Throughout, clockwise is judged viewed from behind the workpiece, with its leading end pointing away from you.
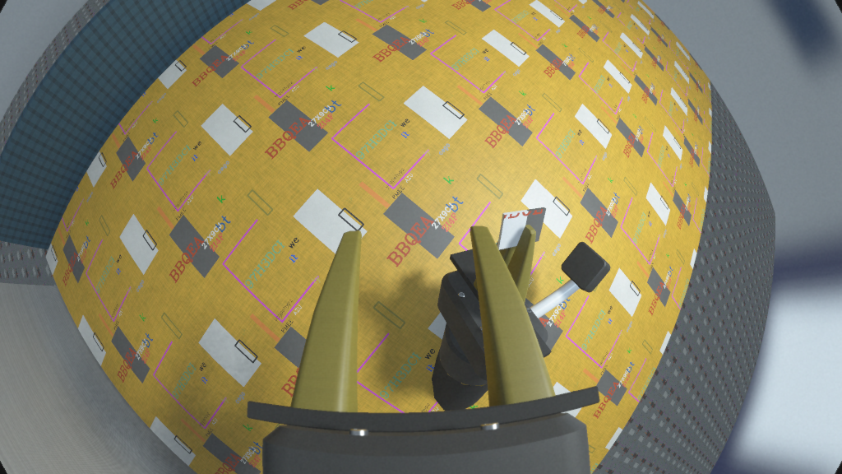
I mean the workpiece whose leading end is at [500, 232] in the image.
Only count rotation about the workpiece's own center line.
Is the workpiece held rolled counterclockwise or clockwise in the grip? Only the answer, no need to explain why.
Clockwise
